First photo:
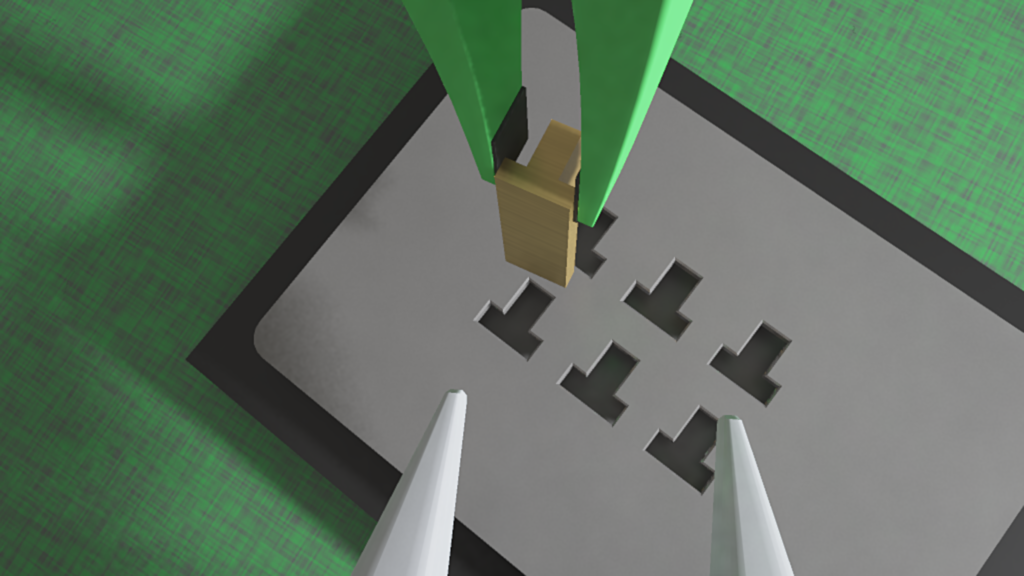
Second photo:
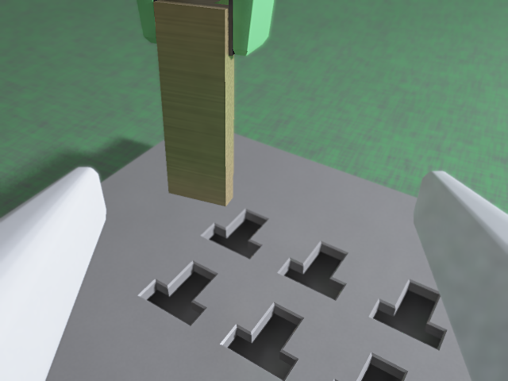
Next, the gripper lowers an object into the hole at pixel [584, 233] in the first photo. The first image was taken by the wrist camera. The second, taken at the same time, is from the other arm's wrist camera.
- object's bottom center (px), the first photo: [549, 246]
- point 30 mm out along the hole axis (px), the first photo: [584, 203]
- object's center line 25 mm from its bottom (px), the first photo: [549, 208]
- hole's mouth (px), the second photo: [241, 229]
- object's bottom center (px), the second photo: [210, 184]
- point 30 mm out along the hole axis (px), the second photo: [239, 159]
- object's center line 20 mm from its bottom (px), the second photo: [208, 120]
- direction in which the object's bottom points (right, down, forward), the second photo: [-0.03, 0.85, 0.53]
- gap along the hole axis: 30 mm
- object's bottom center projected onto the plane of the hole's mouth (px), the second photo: [215, 255]
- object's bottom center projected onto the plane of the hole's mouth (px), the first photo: [553, 271]

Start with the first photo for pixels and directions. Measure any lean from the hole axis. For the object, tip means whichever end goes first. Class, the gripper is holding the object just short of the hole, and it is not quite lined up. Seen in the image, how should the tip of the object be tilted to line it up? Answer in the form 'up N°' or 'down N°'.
up 7°

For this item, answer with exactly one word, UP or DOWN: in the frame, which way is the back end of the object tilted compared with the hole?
UP

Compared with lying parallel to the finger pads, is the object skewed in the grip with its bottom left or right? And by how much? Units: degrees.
0°

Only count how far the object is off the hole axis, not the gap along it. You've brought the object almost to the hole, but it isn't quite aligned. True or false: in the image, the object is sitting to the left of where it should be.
True

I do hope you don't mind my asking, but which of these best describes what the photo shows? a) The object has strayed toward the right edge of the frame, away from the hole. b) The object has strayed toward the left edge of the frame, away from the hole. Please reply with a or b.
b

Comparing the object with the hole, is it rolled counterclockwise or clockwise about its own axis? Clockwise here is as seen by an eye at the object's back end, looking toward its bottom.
counterclockwise

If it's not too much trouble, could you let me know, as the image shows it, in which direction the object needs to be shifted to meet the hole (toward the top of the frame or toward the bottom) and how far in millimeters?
Toward the top of the frame, 12 mm

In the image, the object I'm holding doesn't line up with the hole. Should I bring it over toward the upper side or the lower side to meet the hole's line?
upper

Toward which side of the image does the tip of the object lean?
Left
